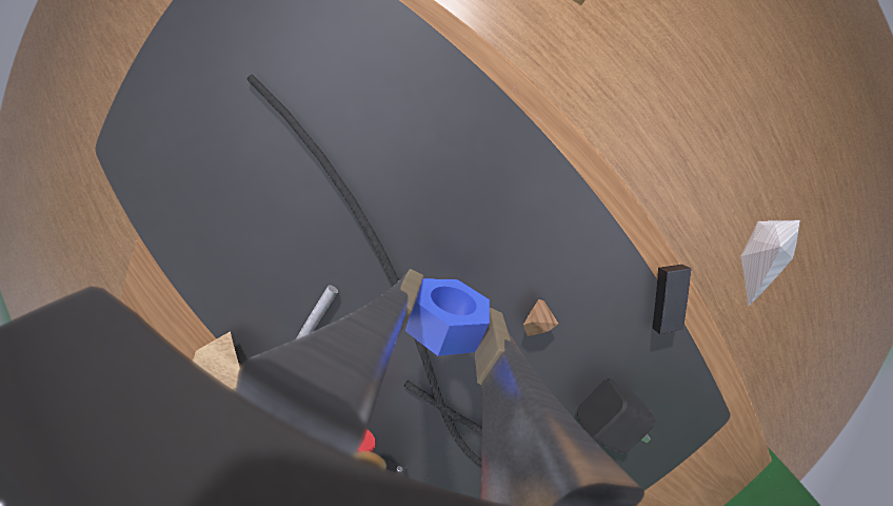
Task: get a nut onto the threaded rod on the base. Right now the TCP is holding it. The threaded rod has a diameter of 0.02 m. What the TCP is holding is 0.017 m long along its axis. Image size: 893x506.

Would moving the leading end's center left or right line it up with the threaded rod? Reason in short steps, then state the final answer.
Leading end at (443, 329), threaded rod at (360, 437)
Gap along the axis ≈ 91.5 mm
Pushed straight on, it lands at (374, 447)
Its miss has a component of 16.6 px right
Scale that way ≈ 1.7 px/mm
Offset = 16.6 / 1.7 = 9.8 mm
So: Left

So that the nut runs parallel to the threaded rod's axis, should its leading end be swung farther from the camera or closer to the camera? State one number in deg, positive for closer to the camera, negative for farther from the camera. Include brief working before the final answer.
If it were straight, the nut would be seen about 66° from end-on
It's seen about 52° from end-on
Its rear end leans 66 - 52 = 14° closer to the camera, so its leading end points farther from the camera
So: 14

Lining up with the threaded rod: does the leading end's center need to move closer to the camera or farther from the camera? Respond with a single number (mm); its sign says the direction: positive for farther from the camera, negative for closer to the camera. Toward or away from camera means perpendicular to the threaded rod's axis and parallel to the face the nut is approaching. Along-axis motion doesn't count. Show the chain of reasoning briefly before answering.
Leading end at (443, 329), threaded rod at (360, 437)
Gap along the axis ≈ 91.5 mm
Pushed straight on, it lands at (374, 447)
Its miss has a component of 2.3 px closer to the camera
Scale that way ≈ 1.18 px/mm
Offset = 2.3 / 1.18 = 1.9 mm
So: 1.9

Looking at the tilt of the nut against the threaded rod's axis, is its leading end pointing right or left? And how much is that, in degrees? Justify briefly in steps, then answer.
Leading end at (443, 329)
10 mm back along its center line: (449, 312)
If it were straight, that would be at (453, 311)
The difference has a component of 3.0 px left
At about 2.26 px/mm, that's 3.0 / 2.26 = 1.3 mm
Its rear end leans asin(1.3 / 10) = 7° that way, so its leading end points right
So: 7 degrees right

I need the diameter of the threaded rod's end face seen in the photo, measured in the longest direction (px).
31

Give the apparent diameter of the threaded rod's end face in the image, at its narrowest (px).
21

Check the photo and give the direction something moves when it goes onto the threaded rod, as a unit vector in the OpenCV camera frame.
[-0.45, 0.87, 0.20]

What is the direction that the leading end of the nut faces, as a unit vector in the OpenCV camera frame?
[-0.29, 0.87, 0.41]
